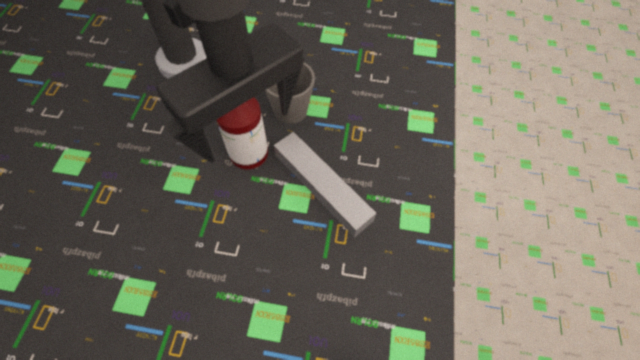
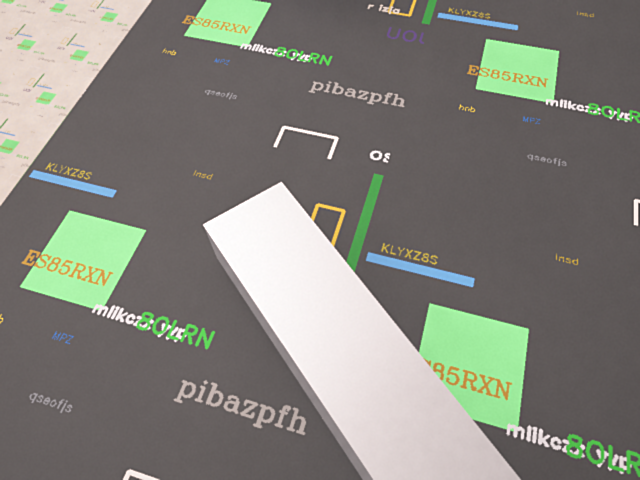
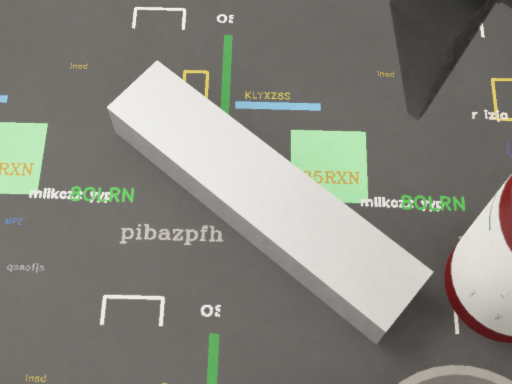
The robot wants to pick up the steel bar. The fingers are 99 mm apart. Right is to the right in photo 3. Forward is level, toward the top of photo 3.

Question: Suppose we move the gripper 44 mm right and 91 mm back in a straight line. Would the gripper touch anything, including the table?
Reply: No
